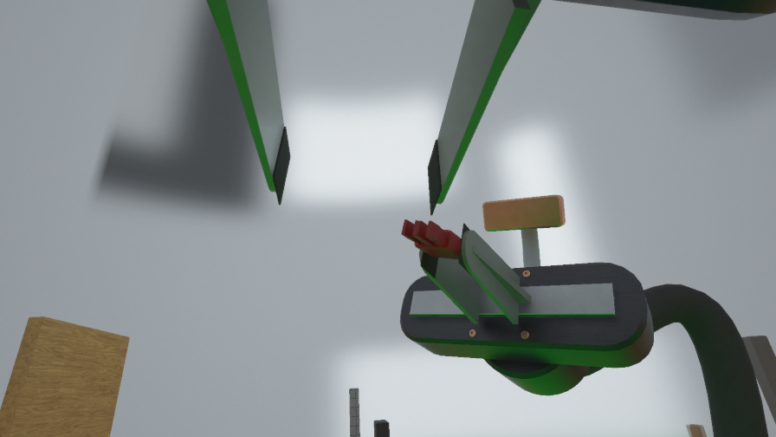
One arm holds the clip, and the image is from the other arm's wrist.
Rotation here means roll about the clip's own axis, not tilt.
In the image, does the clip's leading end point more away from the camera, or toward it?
Toward
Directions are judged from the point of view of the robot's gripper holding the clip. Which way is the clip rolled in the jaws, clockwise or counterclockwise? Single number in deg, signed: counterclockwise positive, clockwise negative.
10
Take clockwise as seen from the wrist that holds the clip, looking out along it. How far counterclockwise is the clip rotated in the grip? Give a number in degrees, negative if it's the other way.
10
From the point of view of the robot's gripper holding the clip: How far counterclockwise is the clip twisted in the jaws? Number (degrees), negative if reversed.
10
